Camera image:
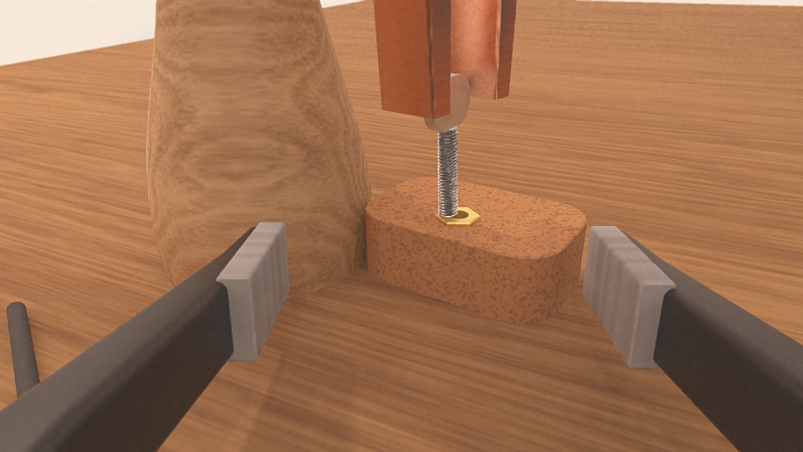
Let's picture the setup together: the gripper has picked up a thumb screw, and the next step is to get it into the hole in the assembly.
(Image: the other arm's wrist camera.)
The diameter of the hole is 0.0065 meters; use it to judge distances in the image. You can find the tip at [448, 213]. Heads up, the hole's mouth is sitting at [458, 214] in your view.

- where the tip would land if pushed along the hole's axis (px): [448, 214]
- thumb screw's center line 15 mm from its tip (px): [447, 167]
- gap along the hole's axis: 0.2 mm
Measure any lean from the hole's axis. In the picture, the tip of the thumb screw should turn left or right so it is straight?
left
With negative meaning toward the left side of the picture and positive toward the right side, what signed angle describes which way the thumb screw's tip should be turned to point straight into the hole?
-2°
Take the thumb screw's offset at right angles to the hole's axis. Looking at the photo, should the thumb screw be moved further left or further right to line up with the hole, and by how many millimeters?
Further right, 3.0 mm
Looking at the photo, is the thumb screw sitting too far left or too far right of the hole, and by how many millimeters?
Too far left, 3.0 mm
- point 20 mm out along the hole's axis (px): [460, 151]
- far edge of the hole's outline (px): [458, 210]
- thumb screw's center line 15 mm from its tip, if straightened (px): [449, 167]
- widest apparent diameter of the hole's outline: 21 px
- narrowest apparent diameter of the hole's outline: 9 px
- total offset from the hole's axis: 3.0 mm
